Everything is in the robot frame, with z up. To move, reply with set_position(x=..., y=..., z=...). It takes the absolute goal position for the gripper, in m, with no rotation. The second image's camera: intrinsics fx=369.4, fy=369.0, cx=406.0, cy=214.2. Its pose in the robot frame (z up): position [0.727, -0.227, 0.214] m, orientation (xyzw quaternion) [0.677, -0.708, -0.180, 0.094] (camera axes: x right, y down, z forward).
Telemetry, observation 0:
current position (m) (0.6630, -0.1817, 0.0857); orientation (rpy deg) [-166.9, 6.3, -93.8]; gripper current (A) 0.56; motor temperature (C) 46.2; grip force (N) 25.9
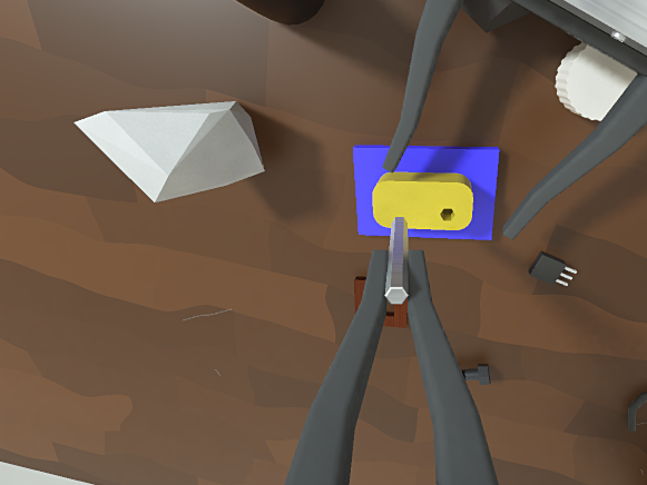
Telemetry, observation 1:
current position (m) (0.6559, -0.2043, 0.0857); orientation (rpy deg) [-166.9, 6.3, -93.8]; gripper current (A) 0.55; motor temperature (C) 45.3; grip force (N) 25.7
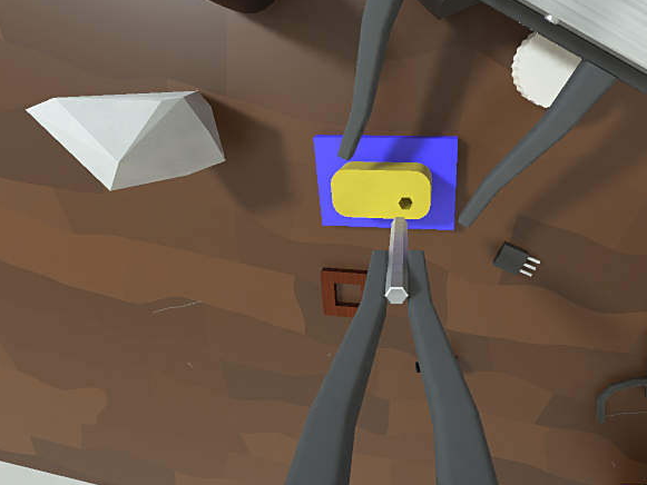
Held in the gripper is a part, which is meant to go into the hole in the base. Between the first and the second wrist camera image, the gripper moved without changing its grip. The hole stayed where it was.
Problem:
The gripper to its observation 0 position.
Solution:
set_position(x=0.6630, y=-0.1817, z=0.0857)
